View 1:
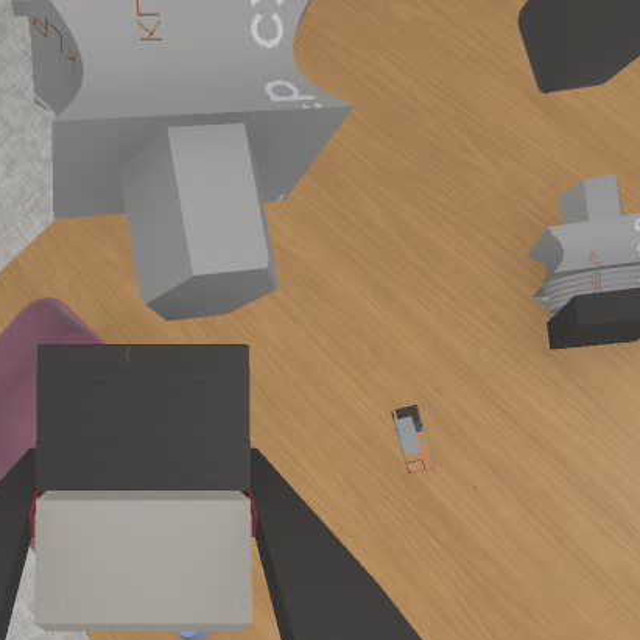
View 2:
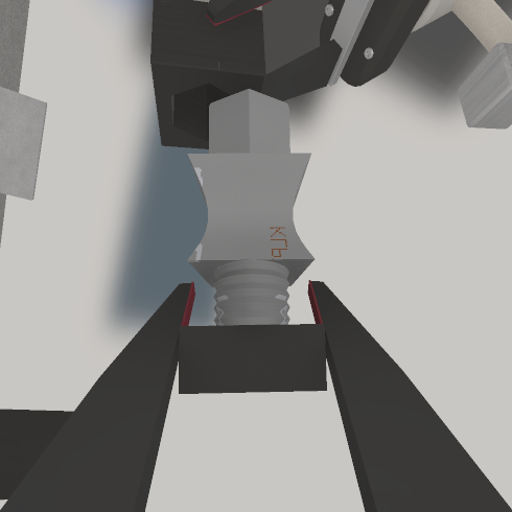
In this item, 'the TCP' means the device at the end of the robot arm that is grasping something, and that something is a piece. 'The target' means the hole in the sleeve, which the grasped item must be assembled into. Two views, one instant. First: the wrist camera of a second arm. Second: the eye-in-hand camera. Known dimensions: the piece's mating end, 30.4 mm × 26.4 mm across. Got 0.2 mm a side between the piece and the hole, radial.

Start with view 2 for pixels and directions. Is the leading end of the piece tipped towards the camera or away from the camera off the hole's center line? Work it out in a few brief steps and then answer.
Leading end at (249, 115)
50 mm back along its center line: (251, 256)
If it were straight, that would be at (254, 249)
The difference has a component of 9.5 px away from the camera
At about 1.15 px/mm, that's 9.5 / 1.15 = 8.3 mm
Its back end leans asin(8.3 / 50) = 10° that way, so its leading end points towards the camera
Final answer: towards
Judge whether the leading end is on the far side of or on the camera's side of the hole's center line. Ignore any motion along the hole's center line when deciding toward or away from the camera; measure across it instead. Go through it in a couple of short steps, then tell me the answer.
View 2: leading end at (249, 115), hole at (207, 115)
View 1: leading end at (212, 297), hole at (143, 366)
Let g be the gap along the axis, d the offset away from view 2's camera, and s the offset to the right in view 2
s ≈ 15.3 mm
In view 2 it looks -0.6 mm out along the axis: 0.75 g + 0.66 d - 0.04 s = -0.6
In view 1 it looks 14.5 mm across the axis (right is positive): -0.99 d + 0.1 s = 14.5
Solving: g = 11.5 mm, d = -13.1 mm
Final answer: camera's side
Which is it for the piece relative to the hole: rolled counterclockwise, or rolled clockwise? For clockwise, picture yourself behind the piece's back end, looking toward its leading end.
counterclockwise
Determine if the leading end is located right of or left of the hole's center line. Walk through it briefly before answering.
Leading end at (249, 115), hole at (207, 115)
Gap along the axis ≈ 11.4 mm
Pushed straight in, it lands at (248, 89)
Its miss has a component of 41.1 px right
Scale that way ≈ 2.69 px/mm
Offset = 41.1 / 2.69 = 15.3 mm
Final answer: right
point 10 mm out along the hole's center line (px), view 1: (143, 324)
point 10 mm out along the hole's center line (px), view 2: (207, 137)
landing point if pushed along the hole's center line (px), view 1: (212, 350)
